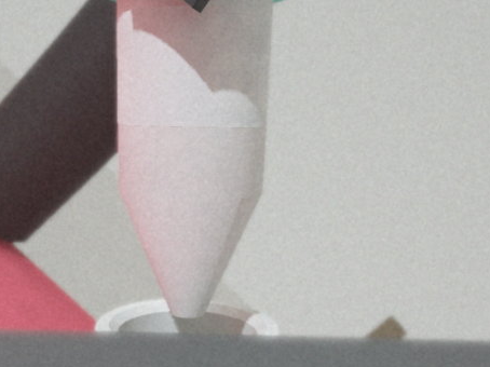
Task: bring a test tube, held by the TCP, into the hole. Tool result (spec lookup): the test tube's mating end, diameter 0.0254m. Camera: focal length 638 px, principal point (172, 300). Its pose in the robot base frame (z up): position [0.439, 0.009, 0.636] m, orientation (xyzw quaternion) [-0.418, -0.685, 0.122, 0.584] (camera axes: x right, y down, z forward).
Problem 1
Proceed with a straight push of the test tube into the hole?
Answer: Yes. It's lined up and straight, so slide it straight in.
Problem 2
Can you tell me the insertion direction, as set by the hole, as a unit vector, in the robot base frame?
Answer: [0.16, 0.68, -0.72]
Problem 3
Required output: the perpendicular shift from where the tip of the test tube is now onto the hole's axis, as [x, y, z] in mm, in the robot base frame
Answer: [0.0, 0.0, 0.0]
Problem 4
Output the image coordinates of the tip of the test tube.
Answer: (187, 312)
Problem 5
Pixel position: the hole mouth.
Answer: (187, 323)
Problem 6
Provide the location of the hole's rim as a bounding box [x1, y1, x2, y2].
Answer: [117, 303, 258, 348]
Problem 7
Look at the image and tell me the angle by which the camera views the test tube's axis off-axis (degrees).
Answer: 73°
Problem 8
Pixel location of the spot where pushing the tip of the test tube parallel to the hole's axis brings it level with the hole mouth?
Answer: (187, 323)
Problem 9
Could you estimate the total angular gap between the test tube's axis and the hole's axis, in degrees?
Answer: 0°
